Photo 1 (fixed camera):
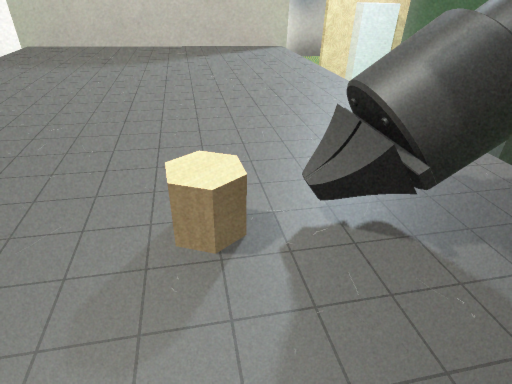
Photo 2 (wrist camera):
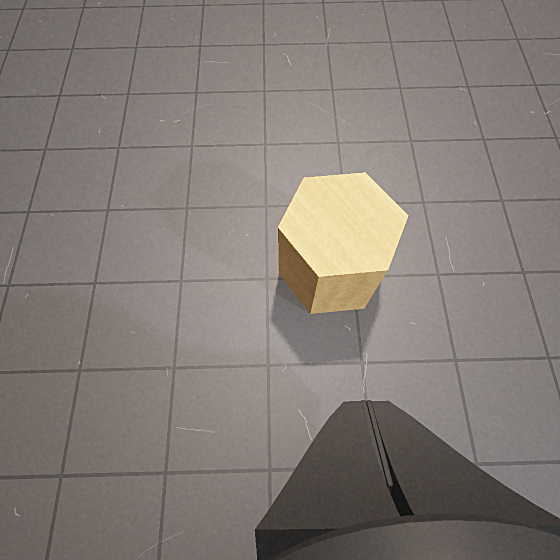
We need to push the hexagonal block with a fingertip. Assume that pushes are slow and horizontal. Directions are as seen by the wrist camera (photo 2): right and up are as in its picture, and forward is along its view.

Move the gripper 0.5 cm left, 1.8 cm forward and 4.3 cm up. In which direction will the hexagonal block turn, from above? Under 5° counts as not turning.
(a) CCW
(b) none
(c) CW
b

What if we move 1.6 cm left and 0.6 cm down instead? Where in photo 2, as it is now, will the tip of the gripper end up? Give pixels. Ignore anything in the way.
(312, 433)

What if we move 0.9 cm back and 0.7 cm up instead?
(370, 399)
